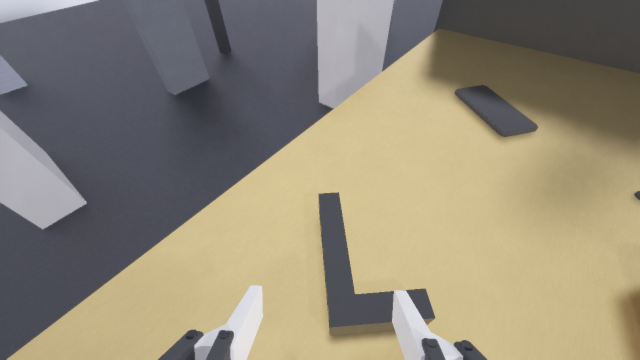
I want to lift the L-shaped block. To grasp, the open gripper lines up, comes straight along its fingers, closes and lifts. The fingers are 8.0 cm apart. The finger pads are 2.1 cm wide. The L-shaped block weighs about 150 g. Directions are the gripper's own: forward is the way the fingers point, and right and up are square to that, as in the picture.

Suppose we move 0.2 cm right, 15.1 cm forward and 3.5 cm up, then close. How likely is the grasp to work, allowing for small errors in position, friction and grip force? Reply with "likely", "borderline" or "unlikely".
borderline

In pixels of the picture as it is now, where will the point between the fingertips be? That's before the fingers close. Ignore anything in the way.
(330, 196)
